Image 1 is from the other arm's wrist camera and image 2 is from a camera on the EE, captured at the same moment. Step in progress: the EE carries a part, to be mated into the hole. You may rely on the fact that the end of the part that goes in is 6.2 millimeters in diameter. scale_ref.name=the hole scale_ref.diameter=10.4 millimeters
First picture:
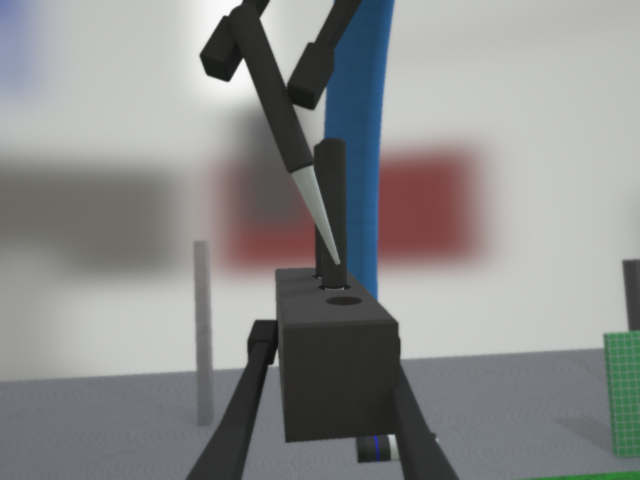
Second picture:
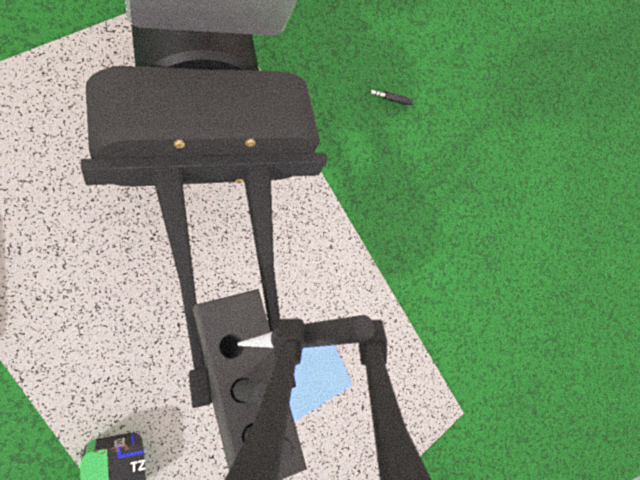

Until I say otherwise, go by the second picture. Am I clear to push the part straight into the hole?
No. Tilt the part's back end 20° left, pivoting on its tip. Then guide it straight in.
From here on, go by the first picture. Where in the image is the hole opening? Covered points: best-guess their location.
(343, 300)
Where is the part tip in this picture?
(338, 263)
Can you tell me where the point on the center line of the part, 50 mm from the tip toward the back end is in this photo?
(272, 93)
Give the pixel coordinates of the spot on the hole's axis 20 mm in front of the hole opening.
(343, 229)
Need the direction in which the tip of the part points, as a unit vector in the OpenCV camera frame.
[0.36, 0.93, 0.04]
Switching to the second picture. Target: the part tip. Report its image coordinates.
(239, 343)
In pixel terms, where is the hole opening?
(231, 346)
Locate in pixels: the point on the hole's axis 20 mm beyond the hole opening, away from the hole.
(239, 343)
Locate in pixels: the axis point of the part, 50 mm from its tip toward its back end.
(316, 334)
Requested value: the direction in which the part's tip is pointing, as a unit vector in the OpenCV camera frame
[-0.64, 0.23, 0.74]
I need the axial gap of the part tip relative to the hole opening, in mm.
10 mm
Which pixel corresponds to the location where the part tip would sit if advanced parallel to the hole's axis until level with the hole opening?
(235, 345)
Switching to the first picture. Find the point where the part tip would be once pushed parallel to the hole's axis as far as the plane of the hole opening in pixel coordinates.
(338, 300)
